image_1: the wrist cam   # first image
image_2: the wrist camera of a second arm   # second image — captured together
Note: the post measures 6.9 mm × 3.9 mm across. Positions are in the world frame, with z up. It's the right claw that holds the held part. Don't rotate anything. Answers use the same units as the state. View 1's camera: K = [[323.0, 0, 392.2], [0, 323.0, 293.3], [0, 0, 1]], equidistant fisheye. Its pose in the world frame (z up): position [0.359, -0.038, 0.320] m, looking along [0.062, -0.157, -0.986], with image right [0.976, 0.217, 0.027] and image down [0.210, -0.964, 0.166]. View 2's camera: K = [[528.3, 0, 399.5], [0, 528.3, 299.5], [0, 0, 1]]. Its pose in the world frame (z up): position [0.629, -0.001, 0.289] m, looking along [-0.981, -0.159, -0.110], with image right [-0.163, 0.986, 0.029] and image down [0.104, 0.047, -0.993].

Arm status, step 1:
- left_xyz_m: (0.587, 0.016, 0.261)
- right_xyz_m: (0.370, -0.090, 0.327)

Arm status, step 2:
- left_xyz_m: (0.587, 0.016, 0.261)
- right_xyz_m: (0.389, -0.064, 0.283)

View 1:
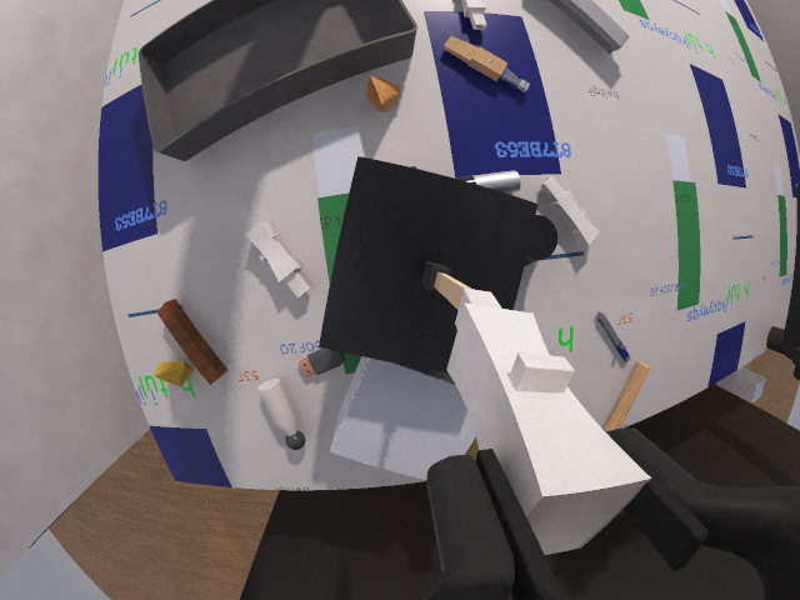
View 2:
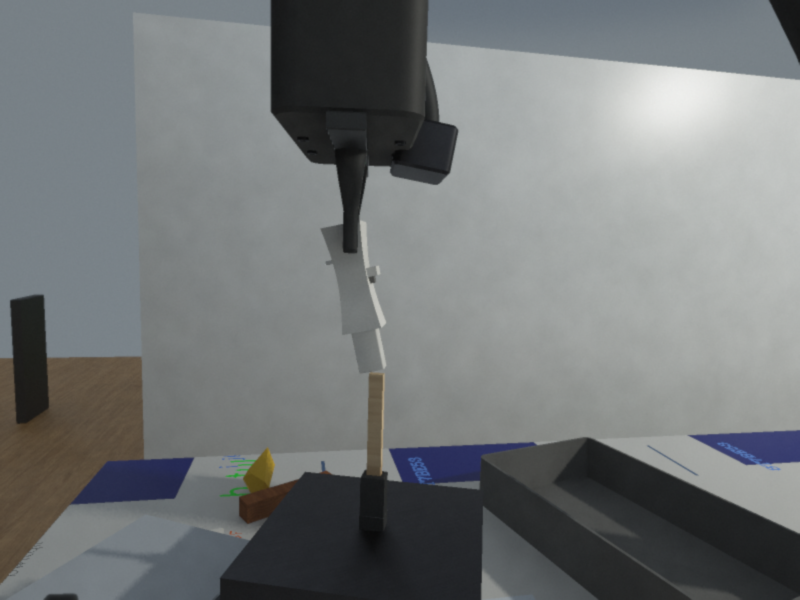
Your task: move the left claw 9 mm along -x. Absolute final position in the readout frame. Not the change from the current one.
(0.578, 0.016, 0.261)
